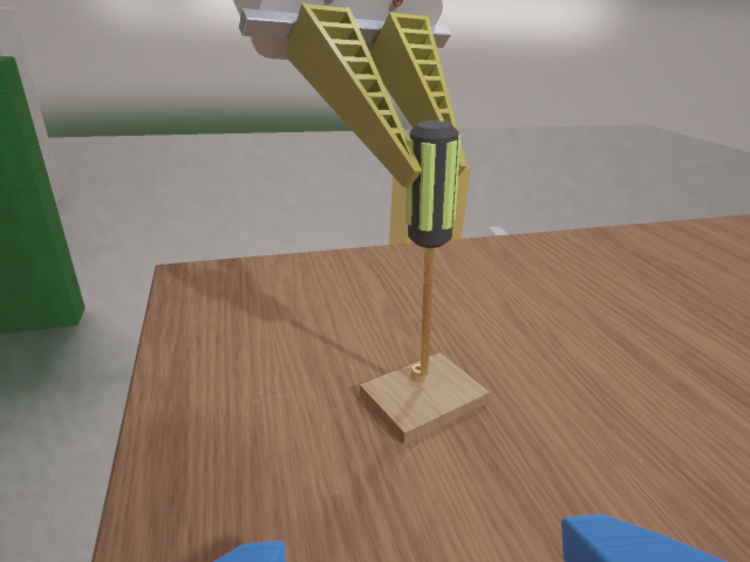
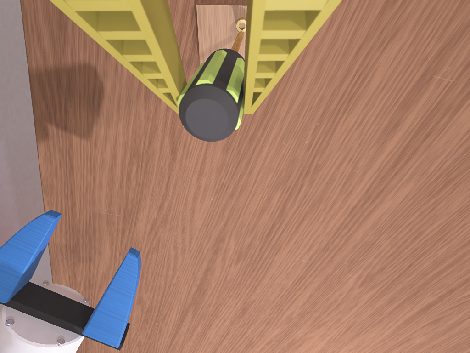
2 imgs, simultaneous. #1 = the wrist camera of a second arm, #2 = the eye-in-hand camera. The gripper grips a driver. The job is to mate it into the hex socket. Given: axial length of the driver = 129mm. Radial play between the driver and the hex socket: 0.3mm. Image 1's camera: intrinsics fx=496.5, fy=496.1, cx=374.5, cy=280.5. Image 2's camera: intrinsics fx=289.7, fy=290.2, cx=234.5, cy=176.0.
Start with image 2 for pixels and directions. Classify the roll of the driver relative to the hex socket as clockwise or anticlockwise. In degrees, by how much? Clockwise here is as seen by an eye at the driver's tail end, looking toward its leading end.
Can't tell exactly from this view: somewhere between 11° clockwise and 26° anticlockwise. A closer look or another angle would help.

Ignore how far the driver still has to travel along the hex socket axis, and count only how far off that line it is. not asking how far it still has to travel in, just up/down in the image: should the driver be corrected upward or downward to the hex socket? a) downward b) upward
b

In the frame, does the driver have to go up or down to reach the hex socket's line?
It has to go up in the frame.

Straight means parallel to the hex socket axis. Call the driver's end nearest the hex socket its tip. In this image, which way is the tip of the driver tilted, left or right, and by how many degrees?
Right, 4 degrees

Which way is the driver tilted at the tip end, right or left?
Right
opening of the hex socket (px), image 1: (419,368)
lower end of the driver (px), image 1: (424,373)
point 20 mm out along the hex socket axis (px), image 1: (422,337)
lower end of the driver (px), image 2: (241,34)
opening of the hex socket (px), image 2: (242,26)
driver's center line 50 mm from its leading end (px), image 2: (233,54)
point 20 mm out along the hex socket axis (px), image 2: (241,32)
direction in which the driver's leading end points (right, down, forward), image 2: [0.10, -0.60, 0.79]
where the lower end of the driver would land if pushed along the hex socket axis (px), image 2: (241,34)
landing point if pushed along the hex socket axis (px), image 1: (424,373)
